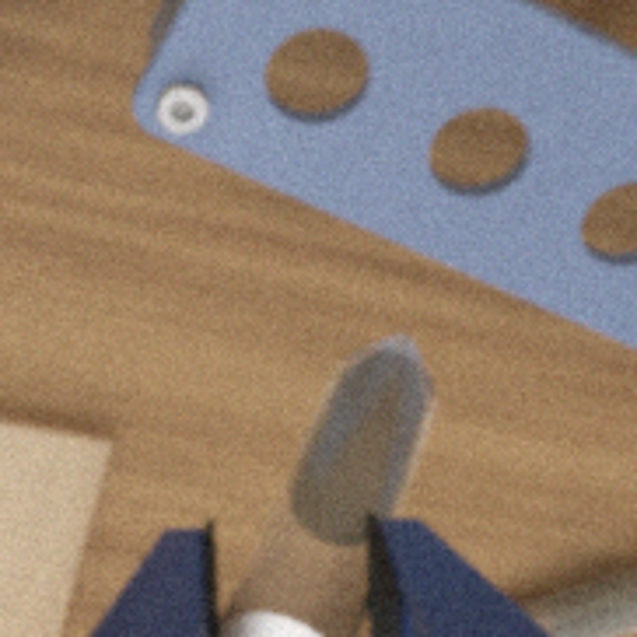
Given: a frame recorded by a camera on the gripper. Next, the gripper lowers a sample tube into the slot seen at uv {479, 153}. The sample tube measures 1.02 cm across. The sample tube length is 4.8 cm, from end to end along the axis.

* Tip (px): (402, 345)
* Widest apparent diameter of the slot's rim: 106 px
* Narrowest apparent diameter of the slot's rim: 87 px
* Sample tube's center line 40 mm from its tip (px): (300, 601)
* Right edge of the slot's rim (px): (530, 139)
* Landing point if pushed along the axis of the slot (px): (357, 128)
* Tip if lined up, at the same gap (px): (549, 372)
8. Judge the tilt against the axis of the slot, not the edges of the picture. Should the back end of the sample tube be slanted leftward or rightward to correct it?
It should be slanted rightward.
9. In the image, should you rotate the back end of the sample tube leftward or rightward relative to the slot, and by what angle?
Rightward, 16°
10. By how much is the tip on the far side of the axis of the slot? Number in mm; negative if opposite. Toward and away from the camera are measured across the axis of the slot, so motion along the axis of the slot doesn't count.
-8.0
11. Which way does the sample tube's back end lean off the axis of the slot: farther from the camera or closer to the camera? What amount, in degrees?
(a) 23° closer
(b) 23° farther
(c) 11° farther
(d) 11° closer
d
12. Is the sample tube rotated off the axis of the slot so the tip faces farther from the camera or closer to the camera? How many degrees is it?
Farther, 11°
